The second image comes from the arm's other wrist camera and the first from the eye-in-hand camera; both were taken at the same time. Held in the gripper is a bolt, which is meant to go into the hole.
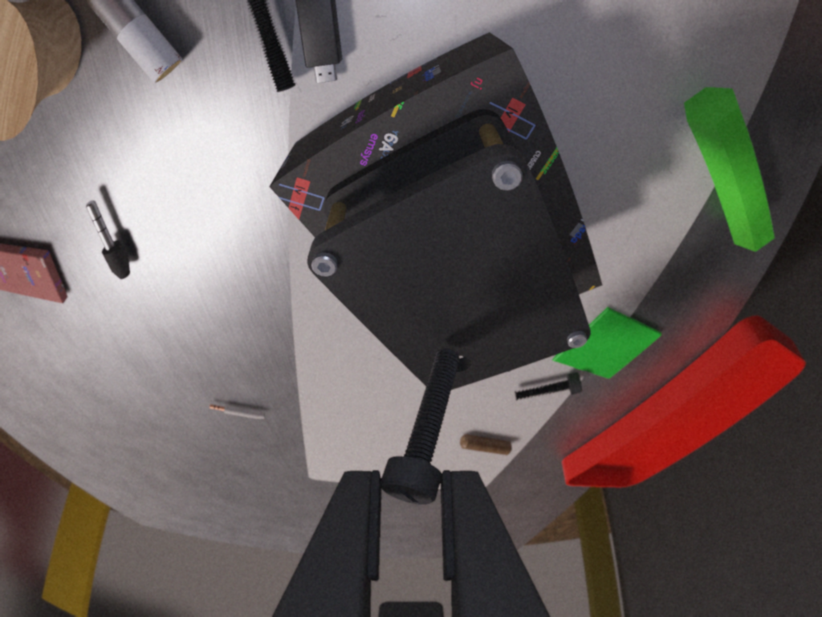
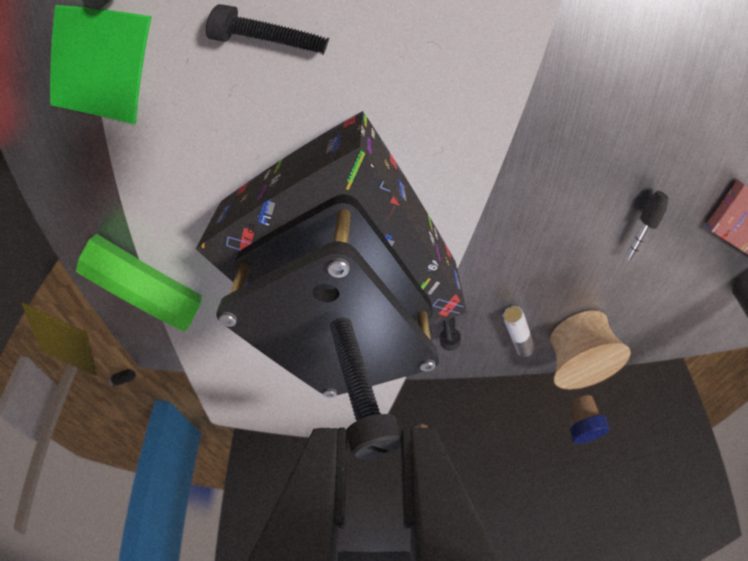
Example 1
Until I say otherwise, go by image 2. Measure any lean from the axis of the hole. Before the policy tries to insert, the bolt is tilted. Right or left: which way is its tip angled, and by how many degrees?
Left, 16 degrees
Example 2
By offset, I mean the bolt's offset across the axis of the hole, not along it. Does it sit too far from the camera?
Yes.
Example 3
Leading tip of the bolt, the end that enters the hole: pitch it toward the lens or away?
Toward the lens
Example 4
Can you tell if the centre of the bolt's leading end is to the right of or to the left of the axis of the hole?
Right
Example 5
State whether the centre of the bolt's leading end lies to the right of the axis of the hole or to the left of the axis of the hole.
Right
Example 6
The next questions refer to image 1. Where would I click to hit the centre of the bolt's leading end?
[448, 356]
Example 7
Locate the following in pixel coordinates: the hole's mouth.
[457, 364]
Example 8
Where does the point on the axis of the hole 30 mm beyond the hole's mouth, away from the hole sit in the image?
[464, 442]
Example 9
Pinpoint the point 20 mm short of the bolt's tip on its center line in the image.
[432, 408]
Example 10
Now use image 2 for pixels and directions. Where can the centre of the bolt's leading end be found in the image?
[340, 324]
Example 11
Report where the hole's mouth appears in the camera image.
[325, 293]
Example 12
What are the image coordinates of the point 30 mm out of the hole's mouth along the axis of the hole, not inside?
[317, 369]
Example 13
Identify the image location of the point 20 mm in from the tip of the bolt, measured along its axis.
[354, 371]
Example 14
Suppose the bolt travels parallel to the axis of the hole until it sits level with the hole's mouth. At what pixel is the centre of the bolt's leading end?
[341, 313]
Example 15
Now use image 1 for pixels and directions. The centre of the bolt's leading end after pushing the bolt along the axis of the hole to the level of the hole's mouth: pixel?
[447, 344]
